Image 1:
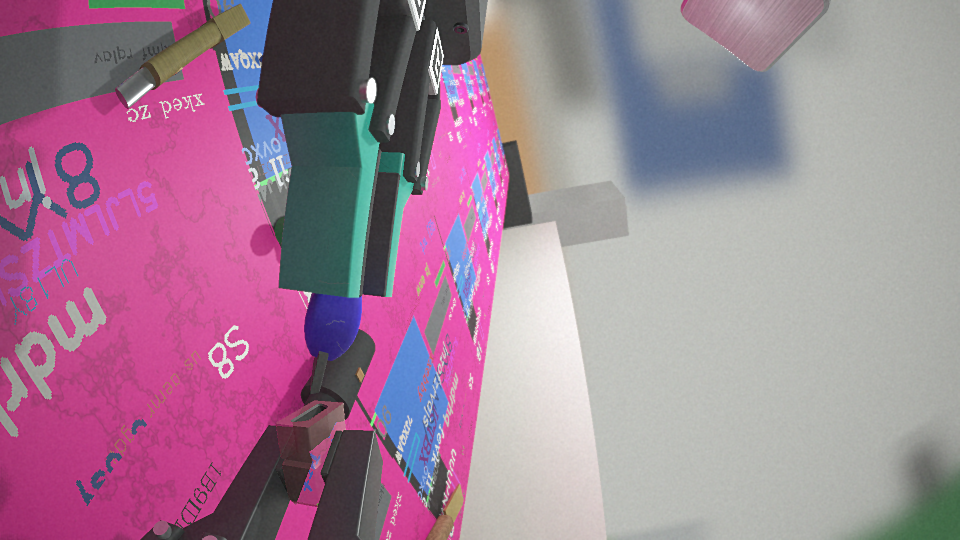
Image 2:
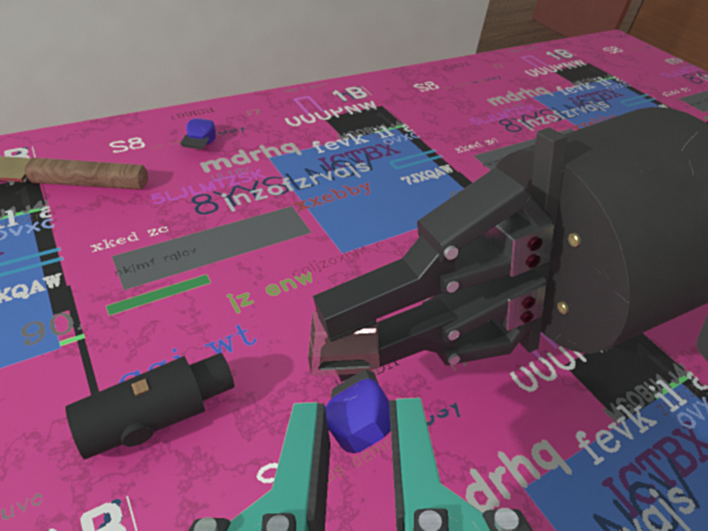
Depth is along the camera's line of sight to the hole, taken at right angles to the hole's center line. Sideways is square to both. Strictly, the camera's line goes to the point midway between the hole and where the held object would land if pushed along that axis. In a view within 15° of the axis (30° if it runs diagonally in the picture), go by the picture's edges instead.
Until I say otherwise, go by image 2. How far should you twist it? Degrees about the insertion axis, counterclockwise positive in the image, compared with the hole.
-24
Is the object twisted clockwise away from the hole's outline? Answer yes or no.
No
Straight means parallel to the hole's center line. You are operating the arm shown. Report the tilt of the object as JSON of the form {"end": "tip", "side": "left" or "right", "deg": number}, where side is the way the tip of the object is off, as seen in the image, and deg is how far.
{"end": "tip", "side": "left", "deg": 7}
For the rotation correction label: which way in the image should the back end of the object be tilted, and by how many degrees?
Left, 7°
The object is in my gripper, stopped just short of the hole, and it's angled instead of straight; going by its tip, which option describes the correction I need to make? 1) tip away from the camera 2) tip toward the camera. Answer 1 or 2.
2
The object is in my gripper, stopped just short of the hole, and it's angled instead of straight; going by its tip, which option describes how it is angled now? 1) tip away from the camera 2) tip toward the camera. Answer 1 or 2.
1
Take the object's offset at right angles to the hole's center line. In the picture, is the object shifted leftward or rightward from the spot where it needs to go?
It's shifted rightward.
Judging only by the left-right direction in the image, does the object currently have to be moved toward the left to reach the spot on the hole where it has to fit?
Yes
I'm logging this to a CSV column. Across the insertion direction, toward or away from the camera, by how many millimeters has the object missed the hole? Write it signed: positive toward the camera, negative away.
4
